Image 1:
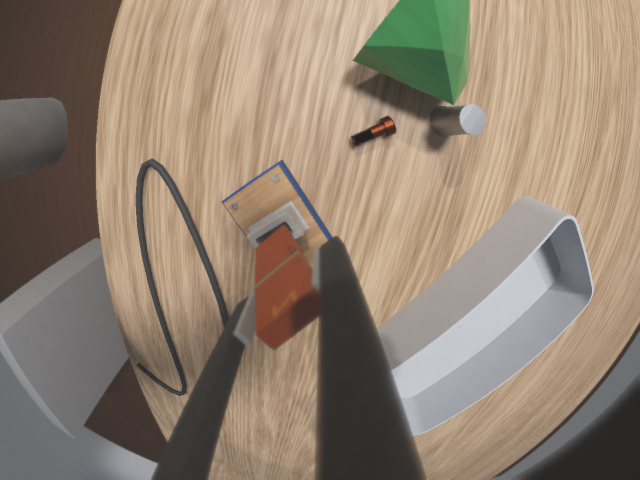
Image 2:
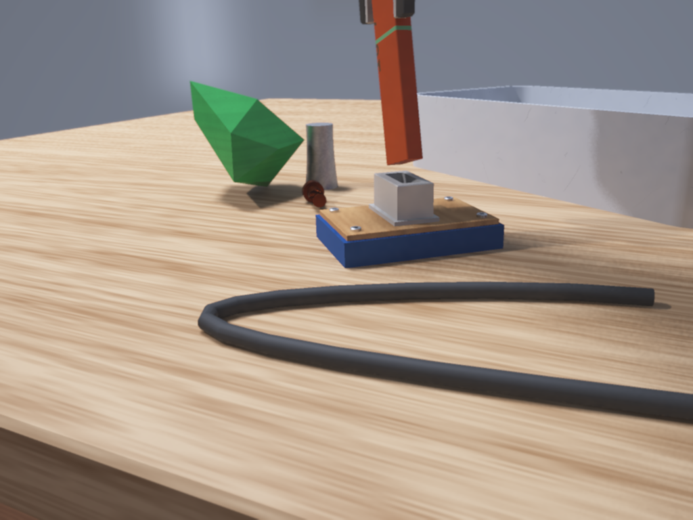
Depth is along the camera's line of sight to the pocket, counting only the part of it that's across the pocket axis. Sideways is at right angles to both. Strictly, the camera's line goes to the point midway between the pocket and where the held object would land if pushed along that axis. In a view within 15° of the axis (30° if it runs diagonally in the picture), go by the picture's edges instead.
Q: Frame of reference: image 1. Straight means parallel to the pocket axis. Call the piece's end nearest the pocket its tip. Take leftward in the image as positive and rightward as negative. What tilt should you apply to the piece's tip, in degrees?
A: -9°

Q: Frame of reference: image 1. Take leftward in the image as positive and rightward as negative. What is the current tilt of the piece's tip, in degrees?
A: 9°

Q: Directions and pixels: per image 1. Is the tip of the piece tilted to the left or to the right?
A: The tip is tilted to the left.

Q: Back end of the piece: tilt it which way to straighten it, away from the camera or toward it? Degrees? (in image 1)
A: Away from the camera, 14°

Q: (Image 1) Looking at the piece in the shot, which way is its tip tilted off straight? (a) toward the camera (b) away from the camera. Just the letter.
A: b

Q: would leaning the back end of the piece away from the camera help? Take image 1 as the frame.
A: yes

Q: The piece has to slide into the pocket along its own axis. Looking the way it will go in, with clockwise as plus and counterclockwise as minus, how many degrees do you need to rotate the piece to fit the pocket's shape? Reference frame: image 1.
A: +5°

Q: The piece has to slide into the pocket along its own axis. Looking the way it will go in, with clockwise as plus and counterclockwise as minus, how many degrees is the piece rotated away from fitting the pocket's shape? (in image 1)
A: -5°

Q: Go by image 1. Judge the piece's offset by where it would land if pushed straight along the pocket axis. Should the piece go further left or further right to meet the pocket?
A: left

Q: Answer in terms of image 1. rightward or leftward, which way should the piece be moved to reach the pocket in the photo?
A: leftward

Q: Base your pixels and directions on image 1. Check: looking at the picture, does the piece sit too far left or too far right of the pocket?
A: Too far right
